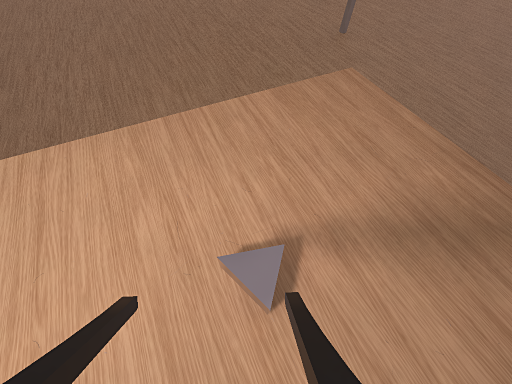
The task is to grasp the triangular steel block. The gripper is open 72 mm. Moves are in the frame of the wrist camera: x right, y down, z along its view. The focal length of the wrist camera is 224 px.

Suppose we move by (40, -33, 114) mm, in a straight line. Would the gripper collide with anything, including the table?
No

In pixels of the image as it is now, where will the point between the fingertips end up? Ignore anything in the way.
(274, 211)

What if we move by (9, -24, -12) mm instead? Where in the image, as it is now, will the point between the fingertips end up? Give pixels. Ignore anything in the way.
(228, 258)

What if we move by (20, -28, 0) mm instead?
(253, 243)

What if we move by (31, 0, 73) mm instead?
(267, 256)

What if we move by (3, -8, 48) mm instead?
(229, 255)

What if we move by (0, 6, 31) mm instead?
(221, 285)

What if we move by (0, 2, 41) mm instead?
(223, 273)

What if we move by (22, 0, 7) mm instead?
(256, 293)

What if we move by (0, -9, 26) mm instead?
(220, 263)
